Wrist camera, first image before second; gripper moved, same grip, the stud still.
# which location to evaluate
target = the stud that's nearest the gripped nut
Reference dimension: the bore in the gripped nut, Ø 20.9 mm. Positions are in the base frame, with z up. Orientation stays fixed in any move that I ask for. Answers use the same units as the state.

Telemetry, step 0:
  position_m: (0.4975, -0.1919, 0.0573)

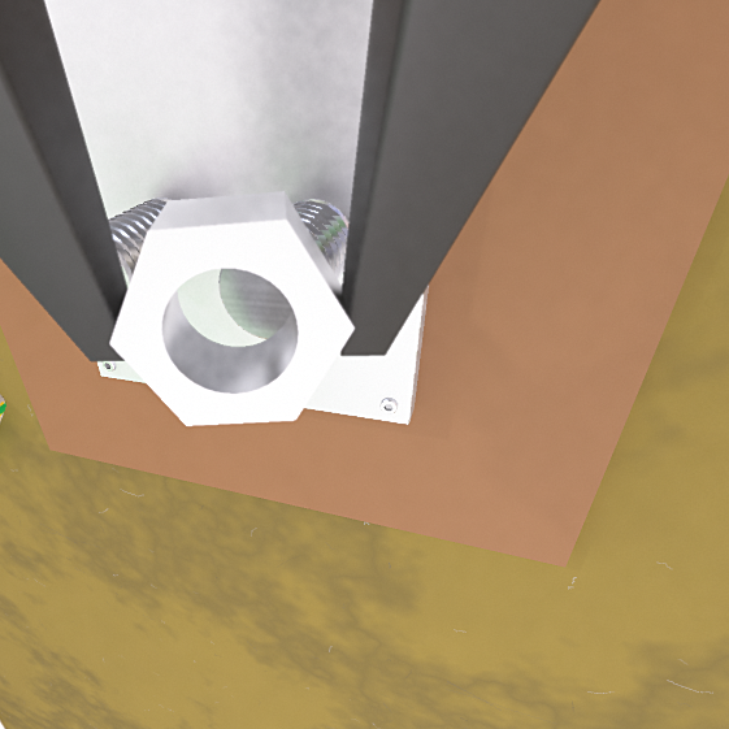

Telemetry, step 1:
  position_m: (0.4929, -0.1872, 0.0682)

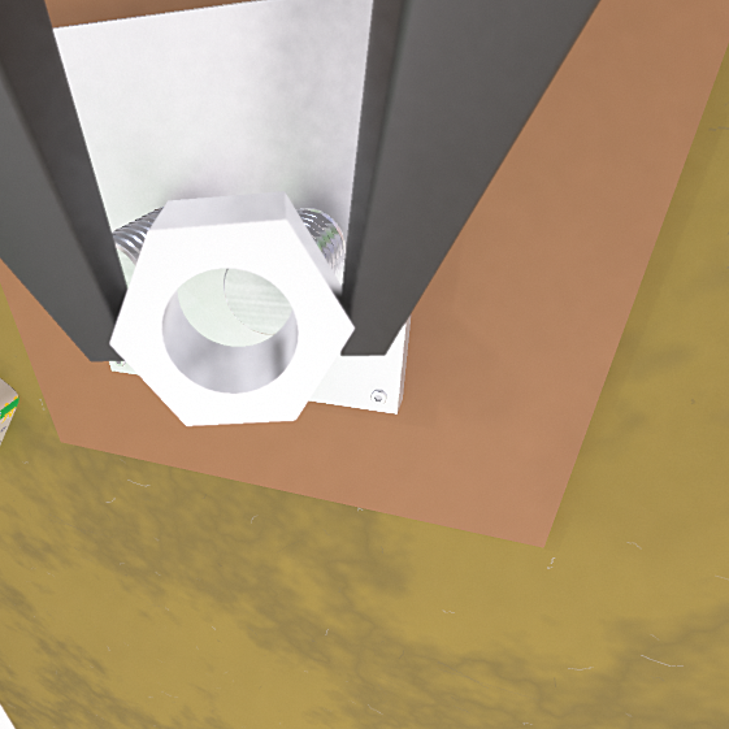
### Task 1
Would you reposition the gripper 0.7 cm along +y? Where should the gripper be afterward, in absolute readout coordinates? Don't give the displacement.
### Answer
(0.4929, -0.1802, 0.0682)
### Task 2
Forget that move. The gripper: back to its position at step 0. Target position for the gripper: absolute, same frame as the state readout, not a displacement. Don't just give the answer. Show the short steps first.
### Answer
Now at (0.4929, -0.1872, 0.0682)
Move by (0.0046, -0.0047, -0.0109)
x: 0.4929 + 0.0046 = 0.4975
y: -0.1872 - 0.0047 = -0.1919
z: 0.0682 - 0.0109 = 0.0573
=> (0.4975, -0.1919, 0.0573)
